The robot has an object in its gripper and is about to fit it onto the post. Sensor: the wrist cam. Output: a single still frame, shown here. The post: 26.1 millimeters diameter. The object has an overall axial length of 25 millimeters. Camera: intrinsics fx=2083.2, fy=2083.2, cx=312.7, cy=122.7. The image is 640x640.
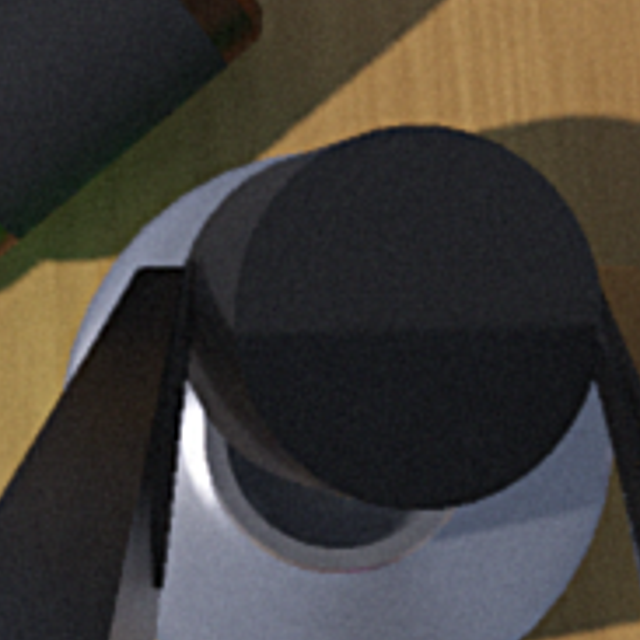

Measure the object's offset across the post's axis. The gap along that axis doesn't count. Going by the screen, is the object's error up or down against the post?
The error is up on the screen.
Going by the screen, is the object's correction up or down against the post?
The correction is down on the screen.
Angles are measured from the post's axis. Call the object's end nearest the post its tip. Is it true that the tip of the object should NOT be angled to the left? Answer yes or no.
yes
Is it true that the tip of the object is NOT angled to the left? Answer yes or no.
no
